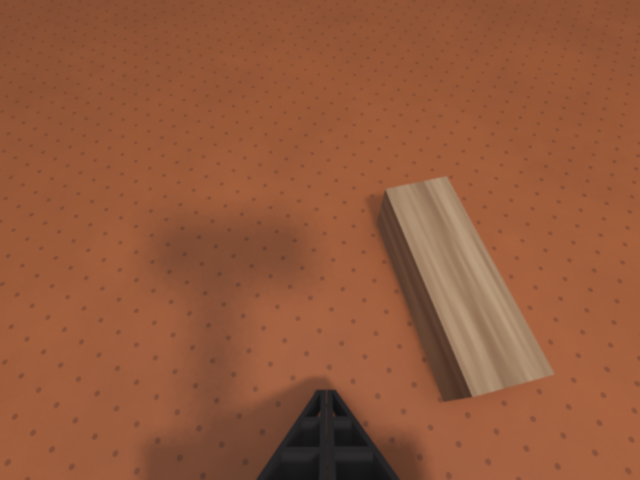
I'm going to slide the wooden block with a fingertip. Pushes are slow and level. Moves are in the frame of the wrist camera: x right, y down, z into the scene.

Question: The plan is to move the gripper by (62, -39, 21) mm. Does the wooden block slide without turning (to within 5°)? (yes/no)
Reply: no
